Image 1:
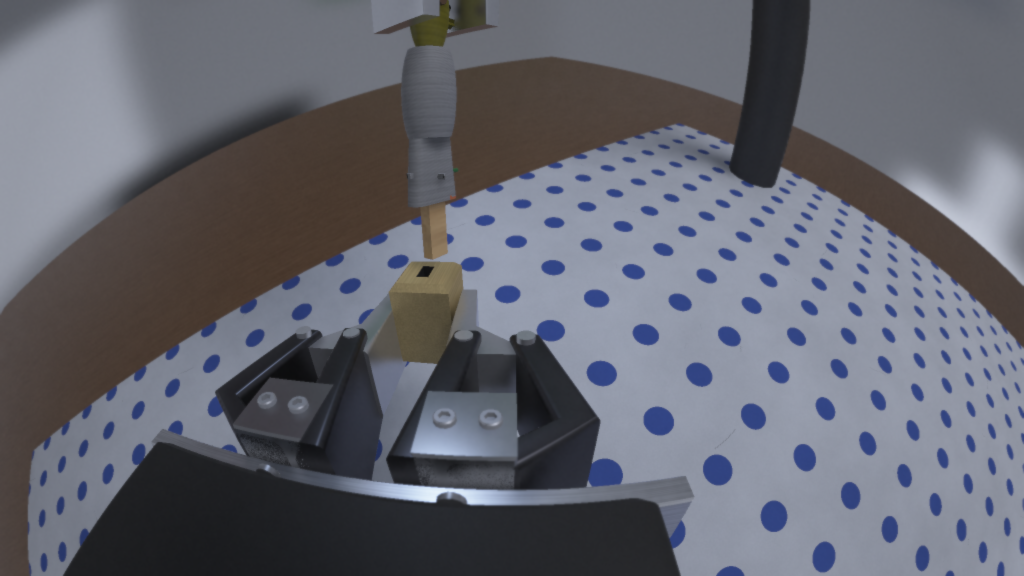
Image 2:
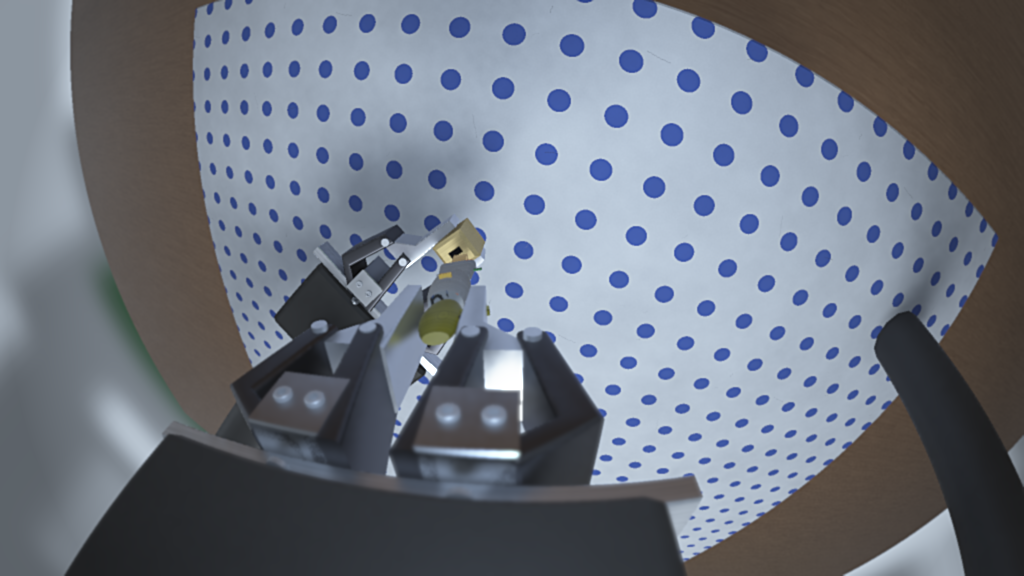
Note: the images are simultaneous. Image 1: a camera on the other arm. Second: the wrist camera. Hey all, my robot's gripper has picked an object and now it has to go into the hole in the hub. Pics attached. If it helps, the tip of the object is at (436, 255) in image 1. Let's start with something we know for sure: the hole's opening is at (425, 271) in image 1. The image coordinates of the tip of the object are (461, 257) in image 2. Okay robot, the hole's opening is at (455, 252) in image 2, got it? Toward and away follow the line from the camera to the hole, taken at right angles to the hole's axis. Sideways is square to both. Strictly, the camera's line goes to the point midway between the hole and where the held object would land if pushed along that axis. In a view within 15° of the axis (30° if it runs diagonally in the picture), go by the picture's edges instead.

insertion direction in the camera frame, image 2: [0.04, -0.40, 0.91]
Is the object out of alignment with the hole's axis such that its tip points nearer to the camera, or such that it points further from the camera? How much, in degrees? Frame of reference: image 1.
nearer, 5°
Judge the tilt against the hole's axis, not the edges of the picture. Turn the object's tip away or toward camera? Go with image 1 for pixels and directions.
away
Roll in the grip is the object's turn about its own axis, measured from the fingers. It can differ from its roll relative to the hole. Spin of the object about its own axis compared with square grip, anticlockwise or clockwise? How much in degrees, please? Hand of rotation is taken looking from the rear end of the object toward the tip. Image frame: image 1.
anticlockwise, 9°
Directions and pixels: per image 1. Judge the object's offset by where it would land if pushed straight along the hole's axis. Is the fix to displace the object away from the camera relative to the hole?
No
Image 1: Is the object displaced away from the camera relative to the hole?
Yes
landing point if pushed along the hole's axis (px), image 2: (462, 254)
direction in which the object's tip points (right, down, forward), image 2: [-0.04, -0.36, 0.93]
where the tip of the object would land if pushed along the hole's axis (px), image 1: (437, 268)
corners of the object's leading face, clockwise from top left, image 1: (424, 258), (439, 251), (447, 253), (432, 260)
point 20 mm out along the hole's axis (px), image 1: (418, 209)
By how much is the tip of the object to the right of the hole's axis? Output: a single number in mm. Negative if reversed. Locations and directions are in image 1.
4
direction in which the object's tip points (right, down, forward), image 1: [0.00, 0.92, 0.40]
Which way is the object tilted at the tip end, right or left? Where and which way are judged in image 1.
Left
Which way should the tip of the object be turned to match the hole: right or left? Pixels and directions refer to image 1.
Right
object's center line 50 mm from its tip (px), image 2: (449, 293)
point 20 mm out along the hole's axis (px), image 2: (448, 265)
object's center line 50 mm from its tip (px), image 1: (429, 89)
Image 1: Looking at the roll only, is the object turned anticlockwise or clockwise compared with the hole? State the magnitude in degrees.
clockwise, 26°
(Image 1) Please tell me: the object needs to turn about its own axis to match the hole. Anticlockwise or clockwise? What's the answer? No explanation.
anticlockwise
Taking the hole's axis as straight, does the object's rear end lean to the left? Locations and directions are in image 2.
no
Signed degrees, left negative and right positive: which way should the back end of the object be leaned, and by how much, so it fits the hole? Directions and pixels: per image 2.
-2°
